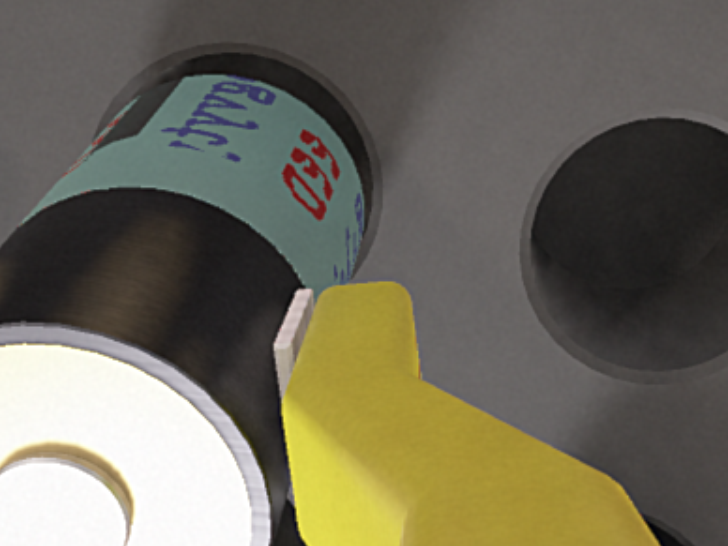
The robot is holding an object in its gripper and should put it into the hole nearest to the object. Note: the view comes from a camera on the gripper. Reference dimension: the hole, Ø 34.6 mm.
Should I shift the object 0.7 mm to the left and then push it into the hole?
No. Swing the object's rear end 10° toward the top of the picture, pivoting on its leading end. Then make that move, and guide it straight in.
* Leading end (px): (227,205)
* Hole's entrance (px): (235,189)
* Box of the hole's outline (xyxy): [98, 53, 372, 318]
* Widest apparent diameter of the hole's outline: 277 px
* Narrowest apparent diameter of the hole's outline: 260 px
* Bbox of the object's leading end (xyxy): [90, 74, 364, 326]
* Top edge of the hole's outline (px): (228,53)
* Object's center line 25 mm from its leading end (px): (175,300)
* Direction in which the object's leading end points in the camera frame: [-0.01, -0.39, 0.92]
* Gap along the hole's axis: 9.2 mm
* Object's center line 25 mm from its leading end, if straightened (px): (180,260)
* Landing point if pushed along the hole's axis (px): (241,188)
